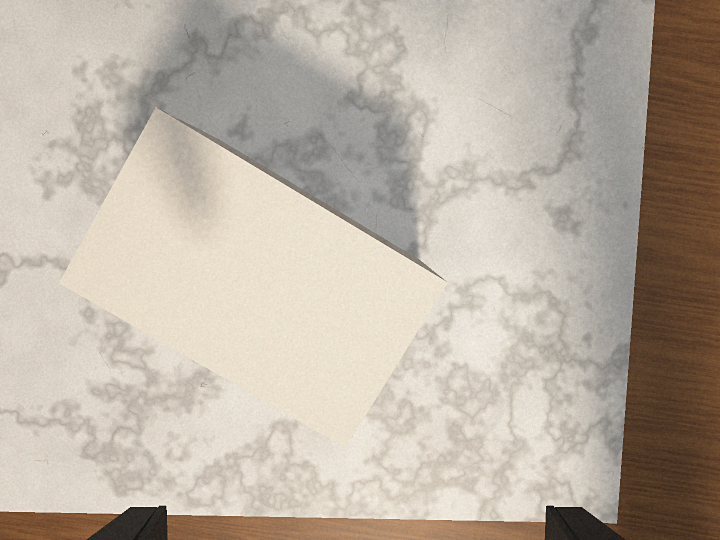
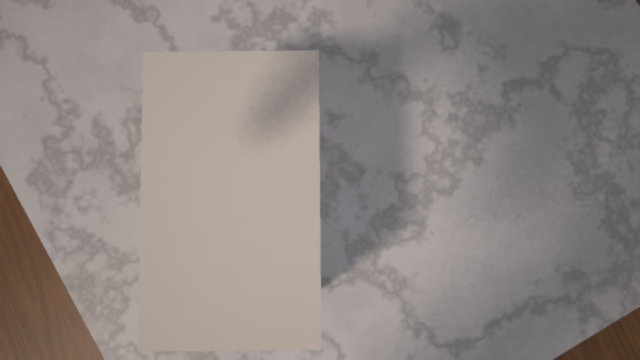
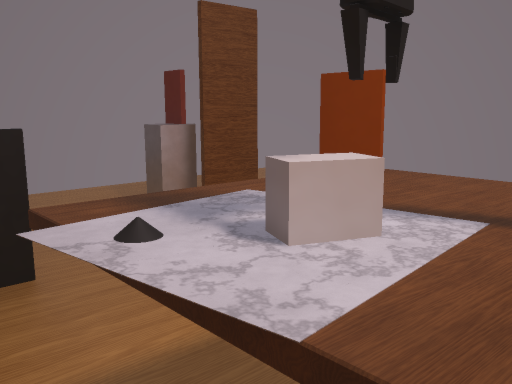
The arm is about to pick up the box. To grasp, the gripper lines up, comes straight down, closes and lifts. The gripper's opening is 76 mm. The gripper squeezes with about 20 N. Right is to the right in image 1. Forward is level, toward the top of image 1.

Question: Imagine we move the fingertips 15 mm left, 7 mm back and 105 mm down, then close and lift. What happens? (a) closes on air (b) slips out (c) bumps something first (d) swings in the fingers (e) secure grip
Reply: b

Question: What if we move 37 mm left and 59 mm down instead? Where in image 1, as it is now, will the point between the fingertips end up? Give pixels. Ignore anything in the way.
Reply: (232, 425)

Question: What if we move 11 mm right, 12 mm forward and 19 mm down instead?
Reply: (402, 440)

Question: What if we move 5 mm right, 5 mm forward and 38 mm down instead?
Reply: (375, 436)

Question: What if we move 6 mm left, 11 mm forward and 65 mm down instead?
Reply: (337, 384)
